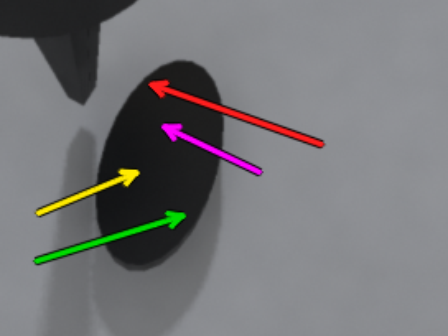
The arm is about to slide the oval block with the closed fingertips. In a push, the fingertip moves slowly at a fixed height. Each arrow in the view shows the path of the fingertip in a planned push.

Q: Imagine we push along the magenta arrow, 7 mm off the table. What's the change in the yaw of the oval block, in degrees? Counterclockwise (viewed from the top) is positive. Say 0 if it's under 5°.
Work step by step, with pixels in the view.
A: The push goes from [259, 172] to [164, 127].
In the view, it goes mostly left.
The center of mass is at [160, 163].
The push's line passes above the center of mass.
Pushing left, above the center of mass, turns it counterclockwise.
Answer: 32
